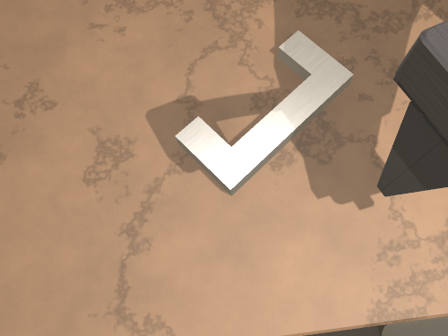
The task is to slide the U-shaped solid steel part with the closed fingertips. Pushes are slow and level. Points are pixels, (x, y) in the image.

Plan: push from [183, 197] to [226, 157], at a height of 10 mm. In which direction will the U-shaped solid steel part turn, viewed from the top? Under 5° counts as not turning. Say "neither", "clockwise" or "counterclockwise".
neither
